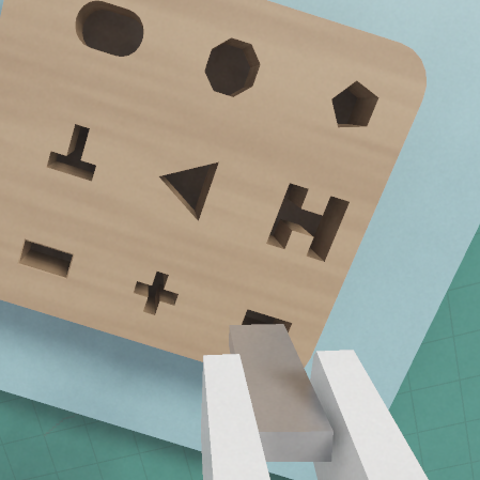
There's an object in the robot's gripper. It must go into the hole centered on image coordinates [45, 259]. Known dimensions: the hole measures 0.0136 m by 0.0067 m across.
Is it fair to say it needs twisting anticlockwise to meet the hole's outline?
No
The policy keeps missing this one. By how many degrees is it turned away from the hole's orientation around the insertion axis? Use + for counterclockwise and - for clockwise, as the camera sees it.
20°
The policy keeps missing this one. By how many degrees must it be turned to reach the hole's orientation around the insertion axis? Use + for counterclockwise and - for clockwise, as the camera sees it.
-20°
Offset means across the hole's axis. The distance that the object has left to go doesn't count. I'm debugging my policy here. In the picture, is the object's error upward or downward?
Downward
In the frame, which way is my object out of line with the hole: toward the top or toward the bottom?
bottom
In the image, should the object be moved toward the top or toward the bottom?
Top
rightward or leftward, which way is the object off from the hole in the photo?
rightward
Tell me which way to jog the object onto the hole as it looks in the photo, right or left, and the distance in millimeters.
Left, 52.7 millimeters
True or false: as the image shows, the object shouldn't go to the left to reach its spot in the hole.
False
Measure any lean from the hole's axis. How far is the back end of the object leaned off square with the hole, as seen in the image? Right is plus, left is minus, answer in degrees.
-2°
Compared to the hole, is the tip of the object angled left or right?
Right.
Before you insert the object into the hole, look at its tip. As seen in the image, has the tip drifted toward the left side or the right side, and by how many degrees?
The right side, 2 degrees
